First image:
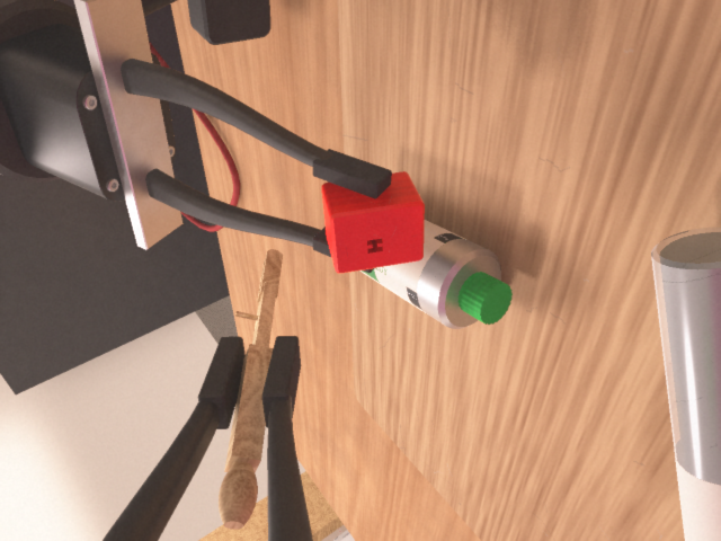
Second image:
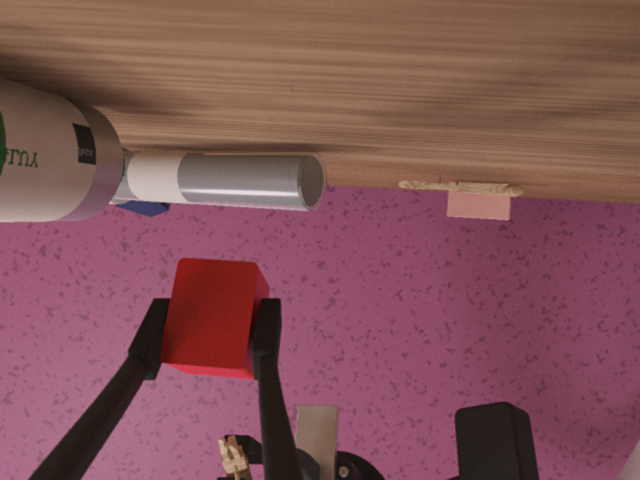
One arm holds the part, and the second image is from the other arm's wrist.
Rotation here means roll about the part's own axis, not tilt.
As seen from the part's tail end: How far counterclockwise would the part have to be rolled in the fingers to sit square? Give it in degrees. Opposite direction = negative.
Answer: +21.4
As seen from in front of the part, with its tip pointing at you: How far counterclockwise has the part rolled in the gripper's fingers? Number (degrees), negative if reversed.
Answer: +21.4
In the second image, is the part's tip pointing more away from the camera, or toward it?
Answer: Toward
